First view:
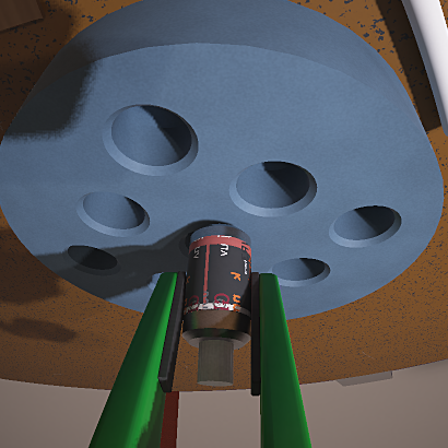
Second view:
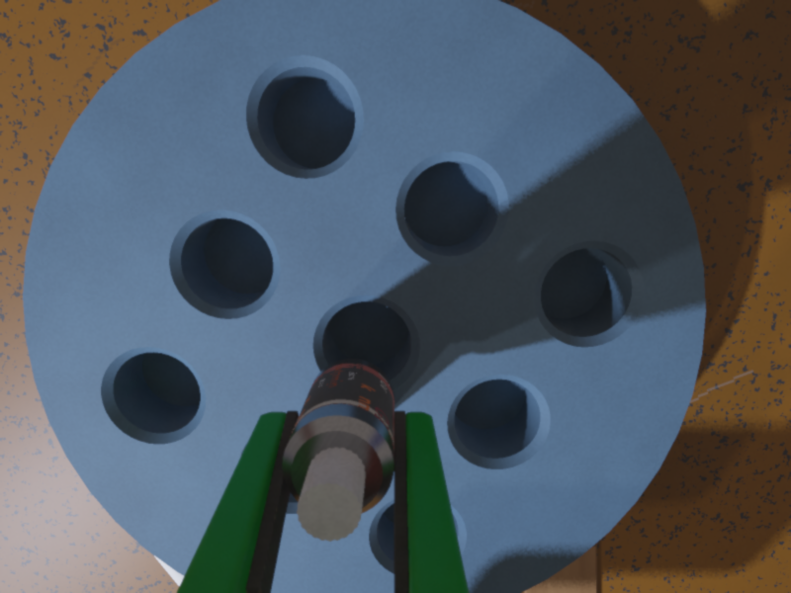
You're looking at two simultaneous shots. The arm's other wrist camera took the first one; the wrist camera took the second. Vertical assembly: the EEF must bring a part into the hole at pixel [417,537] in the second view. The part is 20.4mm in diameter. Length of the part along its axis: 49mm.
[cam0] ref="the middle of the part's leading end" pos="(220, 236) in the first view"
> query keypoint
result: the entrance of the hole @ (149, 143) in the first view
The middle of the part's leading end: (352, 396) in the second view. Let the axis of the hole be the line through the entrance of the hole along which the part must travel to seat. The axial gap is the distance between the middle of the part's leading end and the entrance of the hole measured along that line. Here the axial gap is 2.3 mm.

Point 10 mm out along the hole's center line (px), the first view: (142, 171)
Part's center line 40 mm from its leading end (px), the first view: (215, 354)
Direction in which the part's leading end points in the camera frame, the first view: [0.00, -0.80, 0.60]
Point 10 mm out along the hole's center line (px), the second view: (419, 563)
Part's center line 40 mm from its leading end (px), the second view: (335, 482)
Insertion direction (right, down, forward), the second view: [0.00, -0.23, 0.97]
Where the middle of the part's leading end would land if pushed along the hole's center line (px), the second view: (353, 392)
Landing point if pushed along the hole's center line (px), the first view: (221, 231)

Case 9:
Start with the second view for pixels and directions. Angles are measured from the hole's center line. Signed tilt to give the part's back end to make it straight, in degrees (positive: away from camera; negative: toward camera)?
+2°

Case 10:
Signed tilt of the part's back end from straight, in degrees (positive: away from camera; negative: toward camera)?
-2°

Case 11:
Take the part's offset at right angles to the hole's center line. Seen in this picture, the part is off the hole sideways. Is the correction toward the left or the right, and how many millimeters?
Toward the right, 17.6 mm

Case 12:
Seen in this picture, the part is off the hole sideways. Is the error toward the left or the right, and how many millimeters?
Toward the left, 17.6 mm

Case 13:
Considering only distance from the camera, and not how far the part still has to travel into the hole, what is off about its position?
It is too close to the camera

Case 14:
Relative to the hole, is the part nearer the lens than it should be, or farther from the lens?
Nearer
